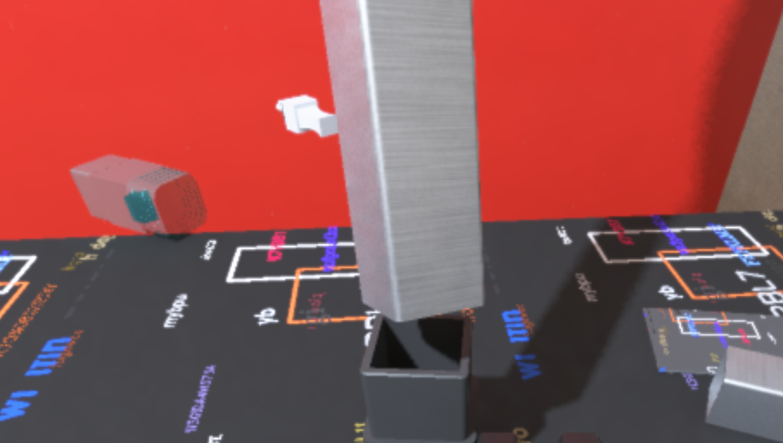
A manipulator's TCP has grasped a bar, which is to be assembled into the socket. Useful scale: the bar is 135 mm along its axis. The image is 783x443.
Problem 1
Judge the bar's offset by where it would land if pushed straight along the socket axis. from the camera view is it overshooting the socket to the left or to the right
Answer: to the right

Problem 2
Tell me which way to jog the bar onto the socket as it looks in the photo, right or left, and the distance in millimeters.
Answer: Left, 1.2 millimeters

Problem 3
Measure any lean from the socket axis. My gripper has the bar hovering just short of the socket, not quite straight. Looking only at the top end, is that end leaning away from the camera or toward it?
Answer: Away from the camera.

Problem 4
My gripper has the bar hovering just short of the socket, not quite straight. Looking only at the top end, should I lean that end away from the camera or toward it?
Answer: Toward the camera.

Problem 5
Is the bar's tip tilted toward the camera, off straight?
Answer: Yes.

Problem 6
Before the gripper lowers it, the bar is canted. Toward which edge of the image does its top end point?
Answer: Left

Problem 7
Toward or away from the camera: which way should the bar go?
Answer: Away from the camera
